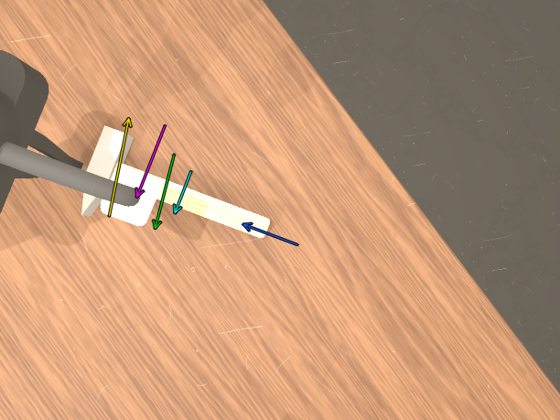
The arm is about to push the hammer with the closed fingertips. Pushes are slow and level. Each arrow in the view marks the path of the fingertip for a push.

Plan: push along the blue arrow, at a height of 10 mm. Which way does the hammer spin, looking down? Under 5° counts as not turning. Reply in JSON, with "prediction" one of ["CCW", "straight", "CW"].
{"prediction": "straight"}
